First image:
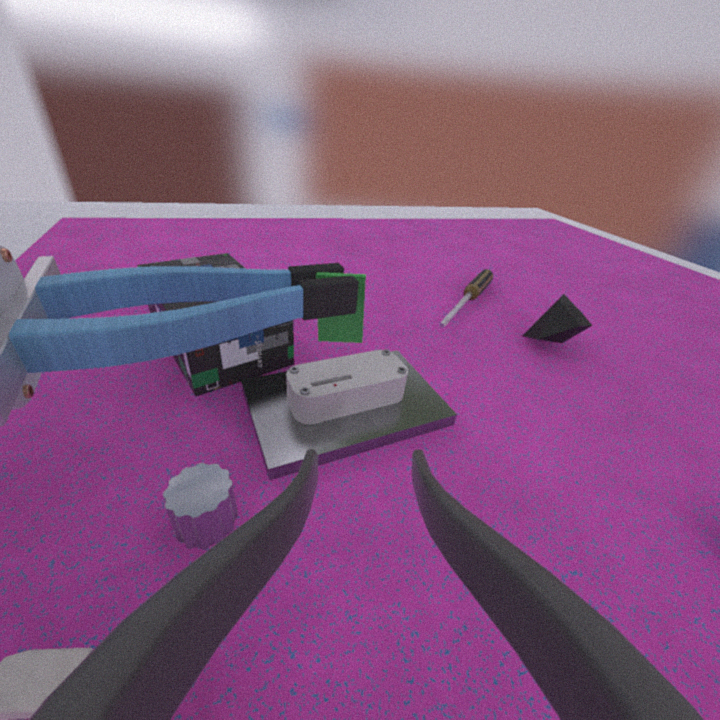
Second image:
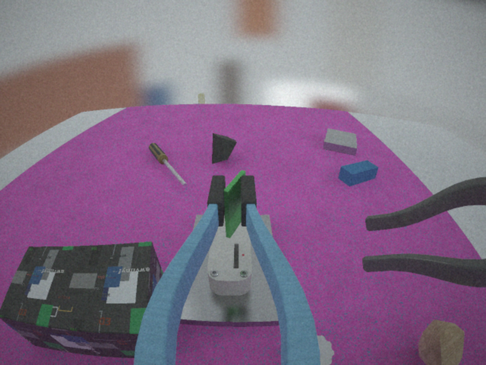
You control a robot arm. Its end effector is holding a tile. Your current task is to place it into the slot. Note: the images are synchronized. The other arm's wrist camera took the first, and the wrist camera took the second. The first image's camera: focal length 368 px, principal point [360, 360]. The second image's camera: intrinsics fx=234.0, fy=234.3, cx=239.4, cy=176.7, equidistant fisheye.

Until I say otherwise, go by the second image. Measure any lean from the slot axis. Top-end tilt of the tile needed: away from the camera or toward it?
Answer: The top end needs tilting 3° away from the camera.
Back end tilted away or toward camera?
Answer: toward
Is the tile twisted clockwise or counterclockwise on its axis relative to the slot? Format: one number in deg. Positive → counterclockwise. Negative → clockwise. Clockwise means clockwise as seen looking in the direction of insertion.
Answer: -25
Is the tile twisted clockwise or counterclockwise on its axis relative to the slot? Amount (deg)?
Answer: 25° clockwise
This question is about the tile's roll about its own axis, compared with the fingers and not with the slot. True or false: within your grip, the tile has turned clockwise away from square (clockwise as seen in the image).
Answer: True
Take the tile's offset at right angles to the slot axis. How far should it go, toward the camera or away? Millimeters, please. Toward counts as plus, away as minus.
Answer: +3.7 mm
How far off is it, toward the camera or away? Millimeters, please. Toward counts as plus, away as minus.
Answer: -3.7 mm
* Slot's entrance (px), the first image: [331, 380]
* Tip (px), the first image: [340, 340]
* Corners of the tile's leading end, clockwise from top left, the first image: [318, 338], [362, 340], [362, 343], [318, 341]
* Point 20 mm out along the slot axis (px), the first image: [333, 351]
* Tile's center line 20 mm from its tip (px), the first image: [340, 307]
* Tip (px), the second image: [236, 226]
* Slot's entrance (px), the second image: [236, 255]
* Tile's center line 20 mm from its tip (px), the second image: [235, 203]
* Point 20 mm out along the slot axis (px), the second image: [236, 236]
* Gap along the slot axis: 25.9 mm
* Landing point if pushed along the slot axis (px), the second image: [236, 251]
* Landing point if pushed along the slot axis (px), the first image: [337, 378]
